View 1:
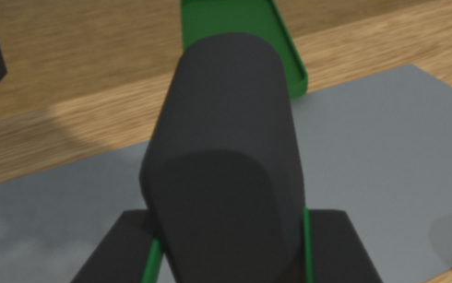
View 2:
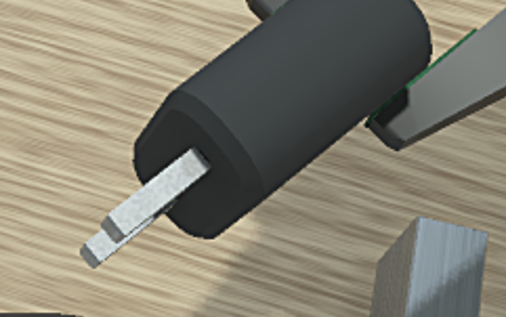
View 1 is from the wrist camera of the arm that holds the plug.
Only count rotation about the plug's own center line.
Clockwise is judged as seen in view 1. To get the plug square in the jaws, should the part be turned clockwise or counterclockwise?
clockwise
